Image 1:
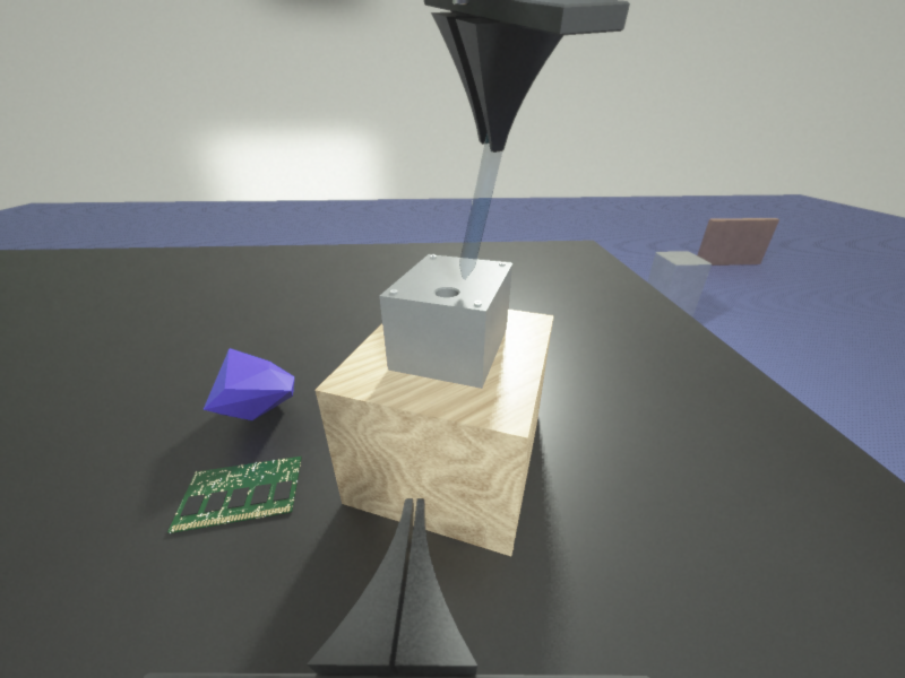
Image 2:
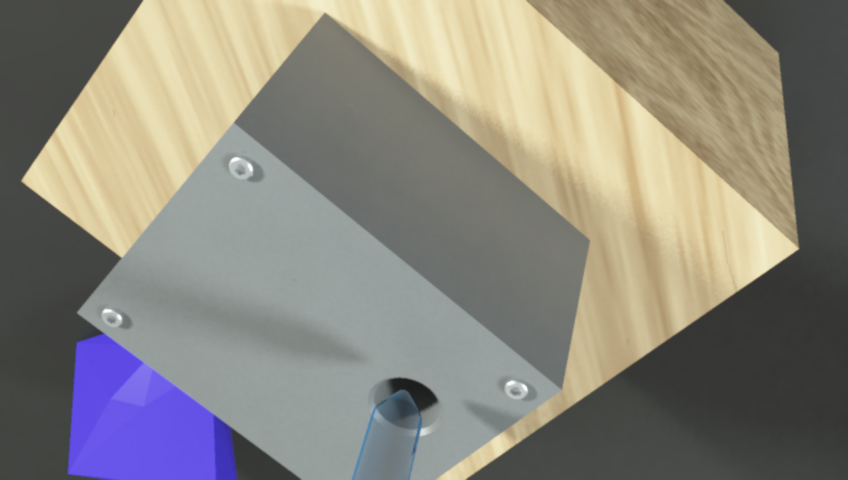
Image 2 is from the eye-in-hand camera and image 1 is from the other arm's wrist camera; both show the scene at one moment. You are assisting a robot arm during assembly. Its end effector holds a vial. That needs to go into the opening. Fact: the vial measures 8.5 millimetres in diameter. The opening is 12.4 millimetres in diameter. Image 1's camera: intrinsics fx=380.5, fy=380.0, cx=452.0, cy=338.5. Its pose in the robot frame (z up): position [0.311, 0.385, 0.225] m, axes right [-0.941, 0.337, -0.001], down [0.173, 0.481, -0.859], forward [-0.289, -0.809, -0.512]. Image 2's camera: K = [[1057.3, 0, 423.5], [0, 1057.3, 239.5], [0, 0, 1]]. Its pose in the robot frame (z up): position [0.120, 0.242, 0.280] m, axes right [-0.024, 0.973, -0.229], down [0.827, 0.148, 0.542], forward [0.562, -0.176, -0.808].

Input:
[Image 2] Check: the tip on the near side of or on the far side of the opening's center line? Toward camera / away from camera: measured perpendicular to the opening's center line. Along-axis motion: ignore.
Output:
Near side

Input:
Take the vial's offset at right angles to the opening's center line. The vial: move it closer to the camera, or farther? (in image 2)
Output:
Farther

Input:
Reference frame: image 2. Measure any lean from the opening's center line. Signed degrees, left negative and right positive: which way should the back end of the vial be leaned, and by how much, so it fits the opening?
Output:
-3°

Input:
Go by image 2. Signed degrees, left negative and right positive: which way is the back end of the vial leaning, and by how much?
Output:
+3°

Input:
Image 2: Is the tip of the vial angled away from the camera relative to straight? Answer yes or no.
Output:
yes

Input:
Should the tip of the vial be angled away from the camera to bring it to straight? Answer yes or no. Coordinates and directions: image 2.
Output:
no
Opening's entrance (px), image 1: [446, 292]
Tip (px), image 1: [464, 278]
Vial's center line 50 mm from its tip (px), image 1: [486, 178]
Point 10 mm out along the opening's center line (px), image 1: [446, 274]
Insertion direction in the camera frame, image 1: [0.00, 0.86, 0.51]
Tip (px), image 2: [403, 395]
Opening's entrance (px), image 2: [405, 407]
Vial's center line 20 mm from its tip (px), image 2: [384, 465]
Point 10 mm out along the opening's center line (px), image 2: [391, 446]
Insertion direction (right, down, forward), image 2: [0.23, -0.54, 0.81]
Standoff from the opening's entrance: 6.7 mm
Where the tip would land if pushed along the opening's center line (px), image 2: [412, 369]
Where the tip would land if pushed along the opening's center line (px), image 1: [463, 290]
